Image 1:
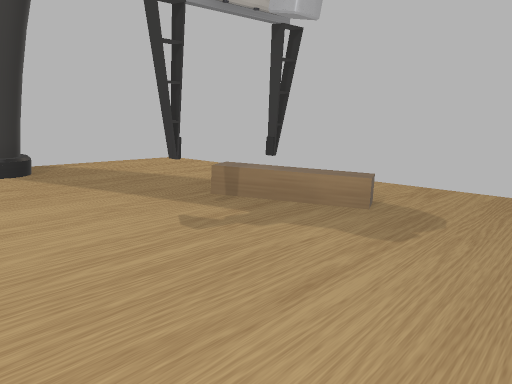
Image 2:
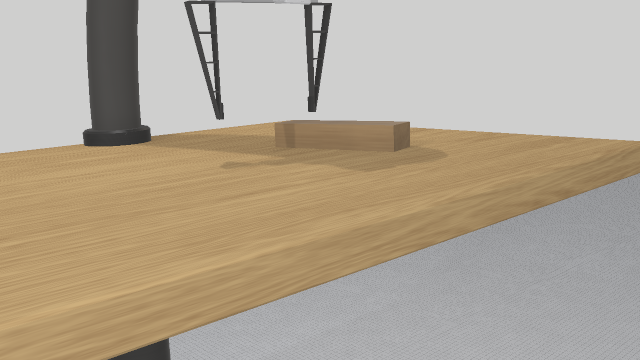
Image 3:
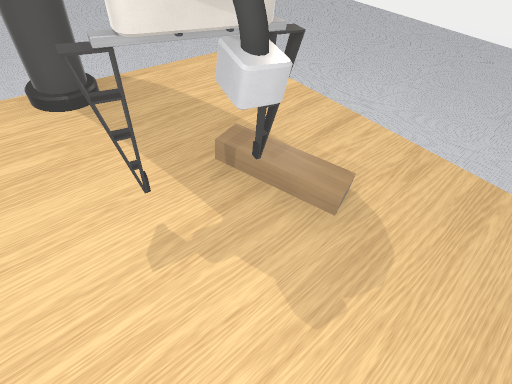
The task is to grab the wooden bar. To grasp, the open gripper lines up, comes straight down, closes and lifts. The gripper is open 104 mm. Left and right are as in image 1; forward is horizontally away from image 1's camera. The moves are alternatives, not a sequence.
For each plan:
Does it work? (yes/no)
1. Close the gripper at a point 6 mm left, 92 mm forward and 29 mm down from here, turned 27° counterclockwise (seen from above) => yes
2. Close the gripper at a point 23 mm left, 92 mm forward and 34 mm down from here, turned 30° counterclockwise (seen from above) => no
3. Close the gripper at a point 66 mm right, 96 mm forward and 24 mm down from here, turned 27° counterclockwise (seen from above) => yes
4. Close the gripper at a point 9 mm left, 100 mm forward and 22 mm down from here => no
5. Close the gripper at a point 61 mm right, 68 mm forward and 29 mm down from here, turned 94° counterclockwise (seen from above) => no
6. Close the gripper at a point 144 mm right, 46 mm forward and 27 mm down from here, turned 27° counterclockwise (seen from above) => no
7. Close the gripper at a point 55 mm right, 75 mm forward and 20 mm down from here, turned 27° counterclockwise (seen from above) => yes
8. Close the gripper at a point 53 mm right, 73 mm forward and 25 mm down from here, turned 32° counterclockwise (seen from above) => yes
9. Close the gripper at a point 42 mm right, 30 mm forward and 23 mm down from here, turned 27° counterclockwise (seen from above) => no
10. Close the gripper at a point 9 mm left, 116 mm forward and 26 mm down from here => no
